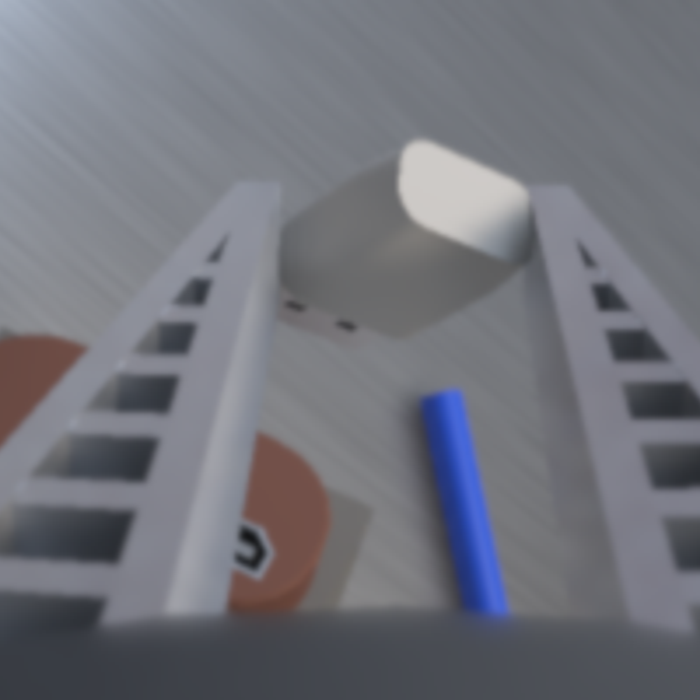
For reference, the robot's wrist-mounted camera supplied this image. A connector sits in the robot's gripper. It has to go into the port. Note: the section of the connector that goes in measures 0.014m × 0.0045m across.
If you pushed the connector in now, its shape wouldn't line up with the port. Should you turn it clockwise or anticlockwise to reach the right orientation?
Turn it clockwise.

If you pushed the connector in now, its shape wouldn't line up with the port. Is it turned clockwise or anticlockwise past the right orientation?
It's turned anticlockwise past it.

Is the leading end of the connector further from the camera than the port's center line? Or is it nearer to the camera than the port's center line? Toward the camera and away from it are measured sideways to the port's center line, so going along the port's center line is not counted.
further

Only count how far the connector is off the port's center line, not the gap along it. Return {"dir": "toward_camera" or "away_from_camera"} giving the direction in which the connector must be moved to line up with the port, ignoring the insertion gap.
{"dir": "toward_camera"}

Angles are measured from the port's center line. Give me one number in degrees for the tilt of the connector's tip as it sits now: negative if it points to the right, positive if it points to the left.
+26°

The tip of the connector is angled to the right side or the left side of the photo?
It is angled to the left side.

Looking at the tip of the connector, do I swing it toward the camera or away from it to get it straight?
Toward

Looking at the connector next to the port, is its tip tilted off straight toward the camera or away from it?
Its tip is tilted off away from the camera.

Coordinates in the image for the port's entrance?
(210, 529)

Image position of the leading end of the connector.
(300, 310)

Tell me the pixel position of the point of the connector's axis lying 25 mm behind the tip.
(447, 218)

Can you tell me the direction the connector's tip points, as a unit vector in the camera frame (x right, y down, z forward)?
[-0.59, 0.47, 0.66]

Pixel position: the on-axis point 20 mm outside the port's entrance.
(227, 444)

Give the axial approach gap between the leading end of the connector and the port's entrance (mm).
35.9 mm

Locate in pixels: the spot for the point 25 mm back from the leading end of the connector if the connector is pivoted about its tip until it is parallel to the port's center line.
(338, 150)

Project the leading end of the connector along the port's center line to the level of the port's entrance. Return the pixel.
(260, 481)
